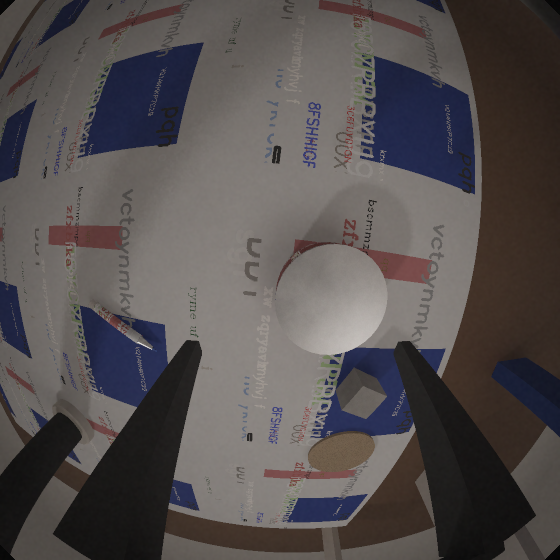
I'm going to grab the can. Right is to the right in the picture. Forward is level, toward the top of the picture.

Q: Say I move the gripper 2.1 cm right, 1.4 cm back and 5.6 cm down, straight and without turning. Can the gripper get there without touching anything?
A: Yes
